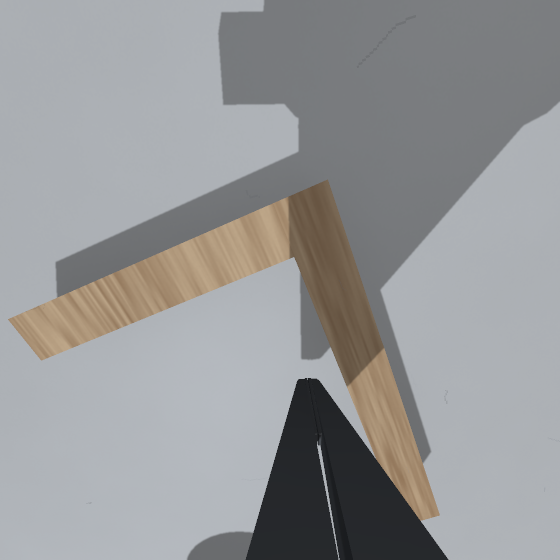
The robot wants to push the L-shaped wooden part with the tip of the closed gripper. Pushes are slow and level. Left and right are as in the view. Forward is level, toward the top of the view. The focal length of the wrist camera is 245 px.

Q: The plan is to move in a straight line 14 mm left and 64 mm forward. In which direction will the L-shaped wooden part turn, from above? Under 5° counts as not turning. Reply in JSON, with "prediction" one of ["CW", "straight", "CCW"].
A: {"prediction": "straight"}

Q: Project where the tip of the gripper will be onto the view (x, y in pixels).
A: [267, 194]
